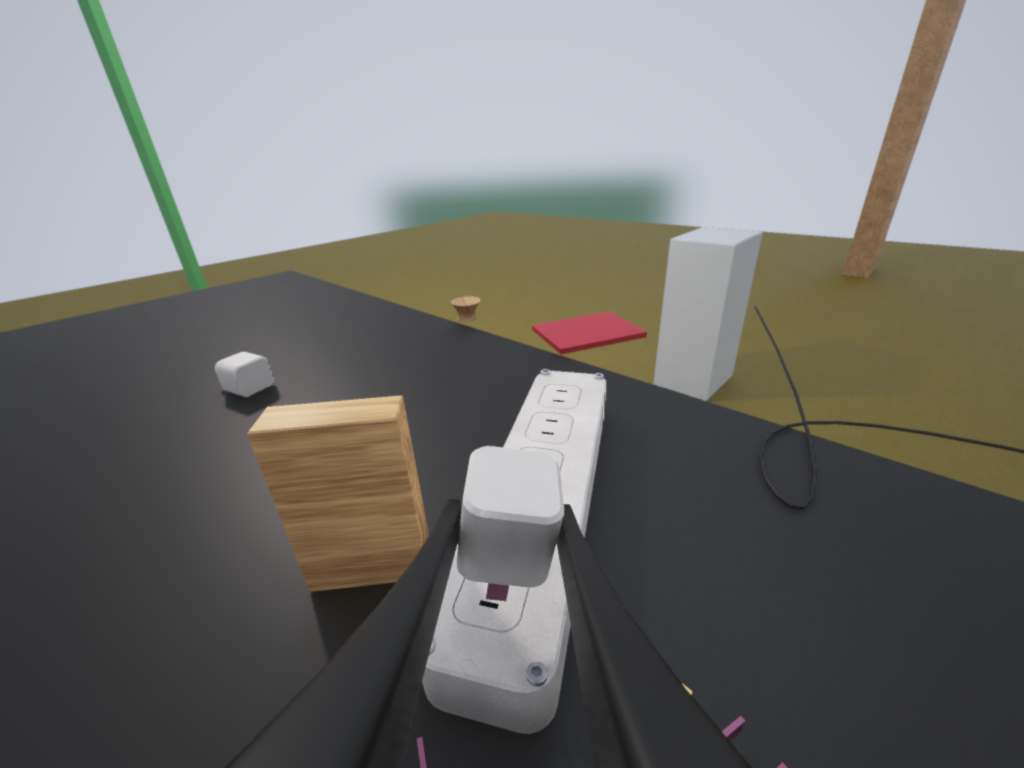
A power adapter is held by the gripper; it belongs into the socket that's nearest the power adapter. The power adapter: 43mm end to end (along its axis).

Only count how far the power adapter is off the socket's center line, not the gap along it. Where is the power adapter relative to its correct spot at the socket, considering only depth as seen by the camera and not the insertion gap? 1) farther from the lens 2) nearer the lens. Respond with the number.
2

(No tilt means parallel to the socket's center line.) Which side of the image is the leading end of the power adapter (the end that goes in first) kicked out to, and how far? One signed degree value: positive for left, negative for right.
10°

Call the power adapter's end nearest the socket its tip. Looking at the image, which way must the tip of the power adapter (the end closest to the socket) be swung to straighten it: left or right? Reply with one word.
right

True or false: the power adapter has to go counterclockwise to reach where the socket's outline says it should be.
False.

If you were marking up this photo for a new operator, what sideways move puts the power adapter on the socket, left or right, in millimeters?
Left, 1.2 mm

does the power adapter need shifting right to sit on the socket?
no
